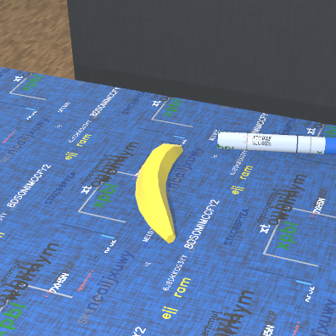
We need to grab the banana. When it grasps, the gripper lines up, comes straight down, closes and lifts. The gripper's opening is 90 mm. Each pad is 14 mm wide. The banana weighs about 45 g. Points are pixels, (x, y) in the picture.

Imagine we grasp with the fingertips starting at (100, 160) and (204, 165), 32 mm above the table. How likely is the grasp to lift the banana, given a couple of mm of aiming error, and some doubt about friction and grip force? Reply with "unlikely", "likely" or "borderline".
unlikely
